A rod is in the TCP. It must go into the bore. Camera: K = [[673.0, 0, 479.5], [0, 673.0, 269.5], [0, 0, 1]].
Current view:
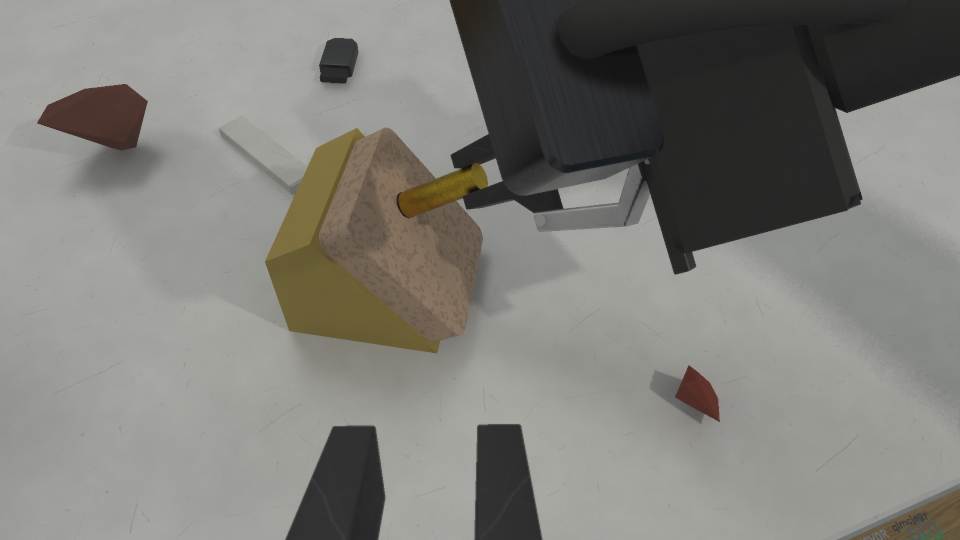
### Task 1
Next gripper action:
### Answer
It's lined up and straight, so push it straight in.

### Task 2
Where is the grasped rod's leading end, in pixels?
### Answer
x=407, y=204

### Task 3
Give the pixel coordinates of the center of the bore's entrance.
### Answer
x=405, y=205

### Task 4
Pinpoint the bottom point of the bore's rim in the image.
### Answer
x=410, y=217

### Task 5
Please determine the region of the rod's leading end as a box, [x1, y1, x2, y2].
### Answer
[398, 191, 416, 217]

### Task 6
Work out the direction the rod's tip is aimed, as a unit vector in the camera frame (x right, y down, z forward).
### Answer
[-0.82, 0.25, 0.52]

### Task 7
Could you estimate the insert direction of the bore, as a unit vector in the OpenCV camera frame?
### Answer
[-0.82, 0.25, 0.52]

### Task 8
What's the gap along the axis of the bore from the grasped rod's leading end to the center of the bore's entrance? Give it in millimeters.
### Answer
1.1 mm

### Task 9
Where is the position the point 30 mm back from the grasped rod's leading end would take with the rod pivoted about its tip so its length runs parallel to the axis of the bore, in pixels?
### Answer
x=461, y=183

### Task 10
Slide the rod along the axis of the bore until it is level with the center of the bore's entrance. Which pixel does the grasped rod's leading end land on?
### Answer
x=405, y=205
